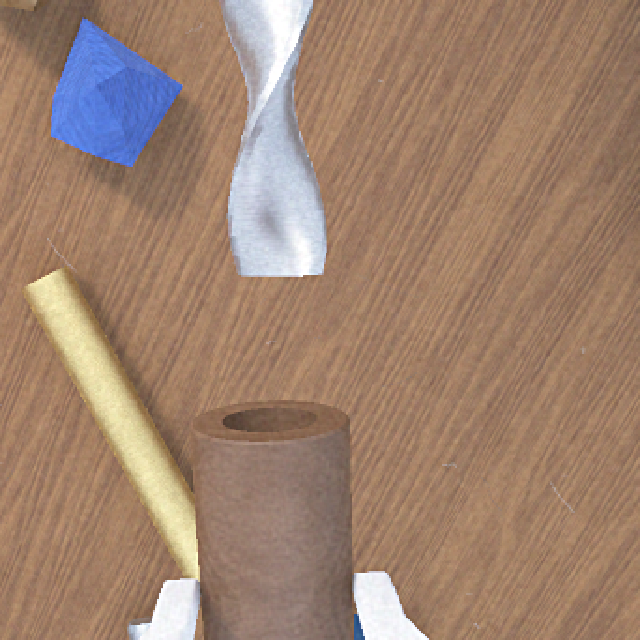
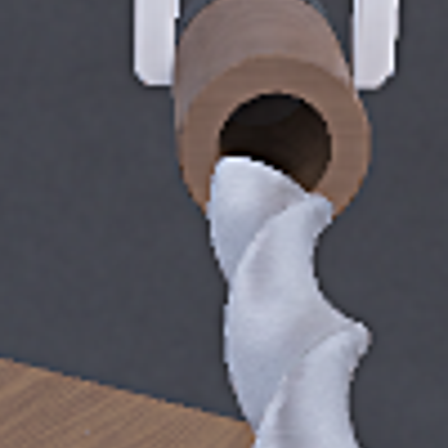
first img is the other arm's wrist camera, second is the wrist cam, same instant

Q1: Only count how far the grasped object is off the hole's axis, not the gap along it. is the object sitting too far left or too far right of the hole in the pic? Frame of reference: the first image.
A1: too far right
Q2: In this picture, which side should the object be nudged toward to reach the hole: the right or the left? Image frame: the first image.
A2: It should be nudged toward the left.
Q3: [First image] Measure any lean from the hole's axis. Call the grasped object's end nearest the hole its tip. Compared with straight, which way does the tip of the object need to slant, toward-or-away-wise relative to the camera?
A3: Away from the camera
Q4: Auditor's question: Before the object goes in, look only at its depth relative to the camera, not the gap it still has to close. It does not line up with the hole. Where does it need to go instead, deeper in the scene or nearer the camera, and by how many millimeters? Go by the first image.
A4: Deeper in the scene, 1 mm
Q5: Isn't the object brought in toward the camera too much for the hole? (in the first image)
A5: Yes
